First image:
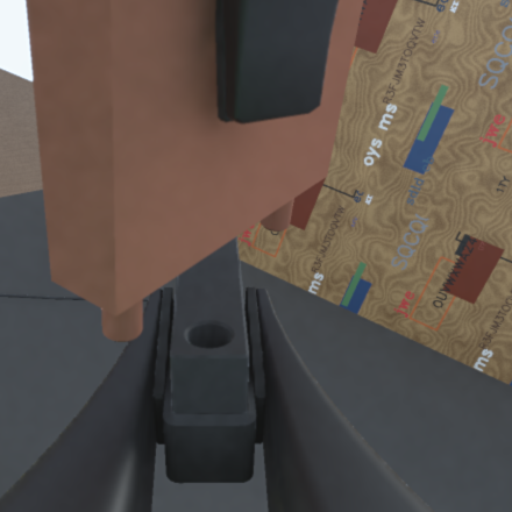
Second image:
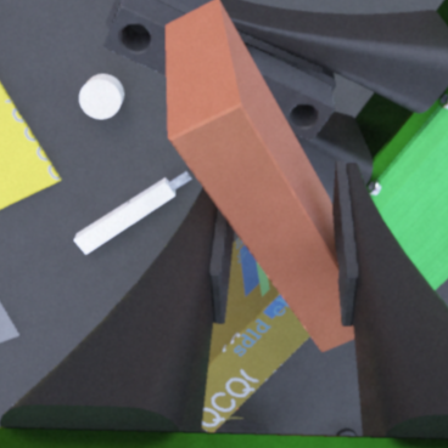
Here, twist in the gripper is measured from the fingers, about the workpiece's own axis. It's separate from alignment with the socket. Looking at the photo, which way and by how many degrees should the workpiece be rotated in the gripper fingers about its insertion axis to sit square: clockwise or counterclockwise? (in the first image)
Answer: clockwise, 25°

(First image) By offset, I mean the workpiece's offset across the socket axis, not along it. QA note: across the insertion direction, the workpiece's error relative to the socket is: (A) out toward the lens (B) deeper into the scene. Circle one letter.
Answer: A

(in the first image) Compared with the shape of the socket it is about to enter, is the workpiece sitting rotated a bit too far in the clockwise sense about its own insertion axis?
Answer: Yes

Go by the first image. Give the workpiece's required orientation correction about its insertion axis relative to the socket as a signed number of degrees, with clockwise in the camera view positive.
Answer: -36°

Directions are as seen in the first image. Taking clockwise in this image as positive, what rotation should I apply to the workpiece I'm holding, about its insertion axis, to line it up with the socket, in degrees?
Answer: -36°

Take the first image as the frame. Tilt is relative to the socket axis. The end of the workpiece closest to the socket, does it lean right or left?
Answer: It leans left.

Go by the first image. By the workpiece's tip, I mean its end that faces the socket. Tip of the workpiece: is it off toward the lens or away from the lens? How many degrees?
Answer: Away from the lens, 6°

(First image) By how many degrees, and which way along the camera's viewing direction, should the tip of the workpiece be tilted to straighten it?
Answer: 6° toward the camera
